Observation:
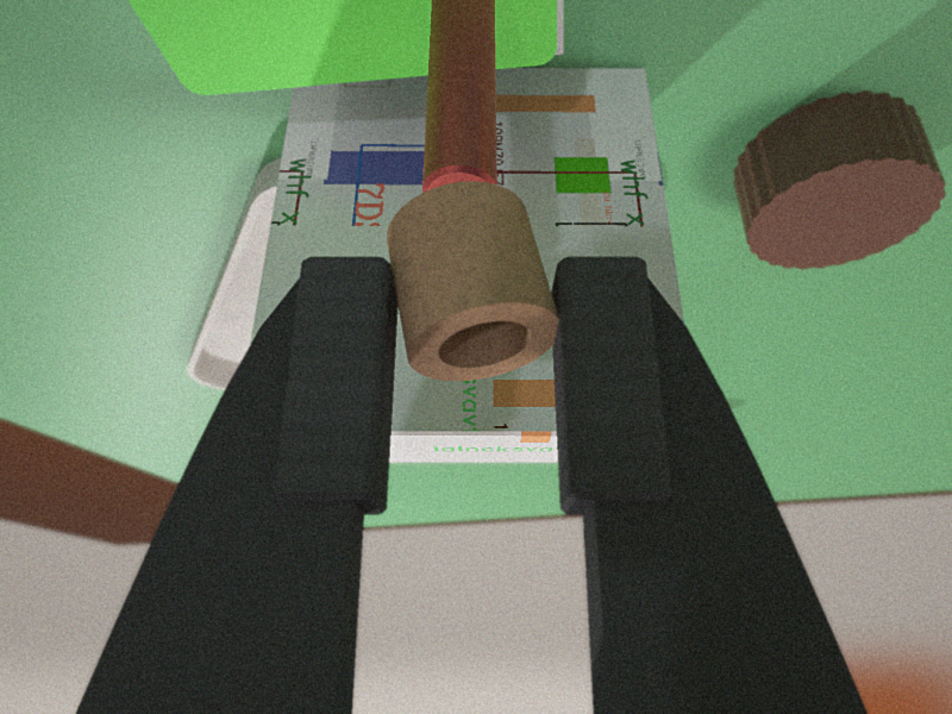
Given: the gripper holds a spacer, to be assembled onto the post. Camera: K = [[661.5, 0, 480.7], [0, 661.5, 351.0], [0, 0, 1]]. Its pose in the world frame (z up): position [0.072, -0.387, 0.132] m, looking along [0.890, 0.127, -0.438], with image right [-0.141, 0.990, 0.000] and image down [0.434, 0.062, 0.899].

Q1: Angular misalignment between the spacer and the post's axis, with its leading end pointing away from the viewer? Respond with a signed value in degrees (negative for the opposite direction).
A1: 1
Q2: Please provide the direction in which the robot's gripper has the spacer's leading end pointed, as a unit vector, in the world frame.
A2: [0.05, -0.20, -0.98]
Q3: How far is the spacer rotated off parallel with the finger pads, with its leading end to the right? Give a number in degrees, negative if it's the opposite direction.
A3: -12
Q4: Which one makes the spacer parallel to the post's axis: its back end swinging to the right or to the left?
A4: Left
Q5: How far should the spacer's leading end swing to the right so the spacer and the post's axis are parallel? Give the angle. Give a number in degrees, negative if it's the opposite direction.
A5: 12
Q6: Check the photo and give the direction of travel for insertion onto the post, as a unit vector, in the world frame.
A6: [0.00, 0.00, -1.00]
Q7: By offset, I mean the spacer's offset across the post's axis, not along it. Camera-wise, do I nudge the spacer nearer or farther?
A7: farther
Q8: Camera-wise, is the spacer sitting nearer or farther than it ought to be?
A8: nearer
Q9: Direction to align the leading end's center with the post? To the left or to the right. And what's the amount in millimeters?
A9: 0.2 mm right
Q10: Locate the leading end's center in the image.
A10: (457, 229)
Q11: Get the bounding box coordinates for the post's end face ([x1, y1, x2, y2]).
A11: [427, 172, 492, 215]
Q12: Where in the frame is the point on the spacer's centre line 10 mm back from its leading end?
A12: (474, 303)
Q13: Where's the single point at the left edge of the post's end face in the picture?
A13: (427, 194)
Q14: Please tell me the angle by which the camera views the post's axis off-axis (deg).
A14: 51
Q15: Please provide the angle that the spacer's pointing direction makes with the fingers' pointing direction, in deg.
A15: 13
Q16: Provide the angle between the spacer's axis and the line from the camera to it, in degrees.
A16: 53
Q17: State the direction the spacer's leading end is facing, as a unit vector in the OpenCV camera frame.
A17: [-0.20, -0.87, 0.44]
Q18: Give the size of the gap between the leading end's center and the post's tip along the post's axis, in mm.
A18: 8.2
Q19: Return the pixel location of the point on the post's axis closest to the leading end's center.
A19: (458, 249)
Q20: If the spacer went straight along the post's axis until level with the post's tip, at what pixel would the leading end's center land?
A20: (458, 172)
